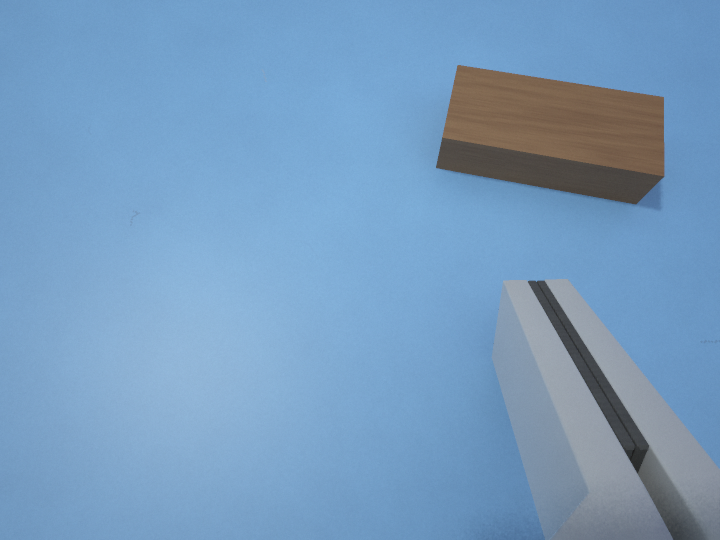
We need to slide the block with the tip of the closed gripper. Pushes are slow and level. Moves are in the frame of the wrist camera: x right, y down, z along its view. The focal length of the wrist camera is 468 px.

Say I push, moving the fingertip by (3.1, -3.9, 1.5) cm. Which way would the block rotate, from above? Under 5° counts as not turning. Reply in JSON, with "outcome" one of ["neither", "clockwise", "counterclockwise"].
{"outcome": "counterclockwise"}

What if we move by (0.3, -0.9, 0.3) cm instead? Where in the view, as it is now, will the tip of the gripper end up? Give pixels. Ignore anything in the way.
(538, 281)

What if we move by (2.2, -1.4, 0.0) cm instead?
(627, 259)

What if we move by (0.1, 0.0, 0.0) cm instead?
(530, 320)
